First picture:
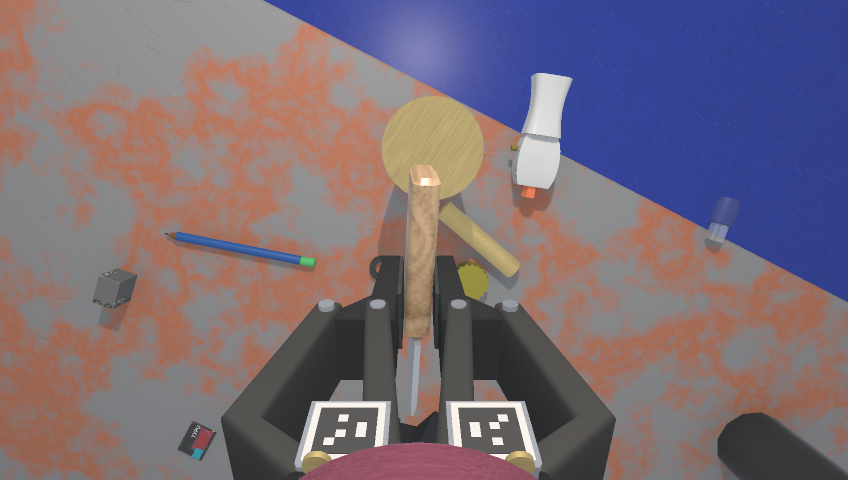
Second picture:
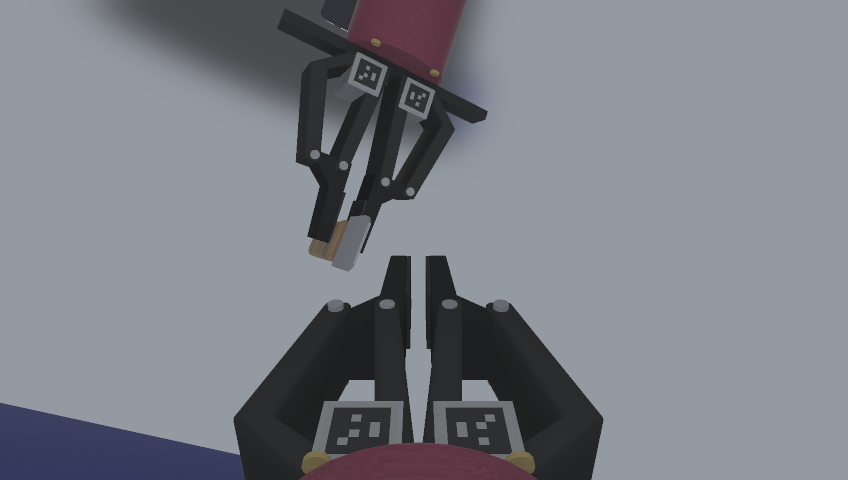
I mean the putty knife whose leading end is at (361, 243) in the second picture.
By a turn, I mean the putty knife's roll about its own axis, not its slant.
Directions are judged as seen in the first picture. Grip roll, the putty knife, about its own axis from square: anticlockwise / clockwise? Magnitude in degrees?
Anticlockwise, 4.3 deg

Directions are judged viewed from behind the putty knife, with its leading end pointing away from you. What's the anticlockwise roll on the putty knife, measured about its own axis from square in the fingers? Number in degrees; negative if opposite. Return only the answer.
4.3

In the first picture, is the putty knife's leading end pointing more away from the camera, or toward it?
Away
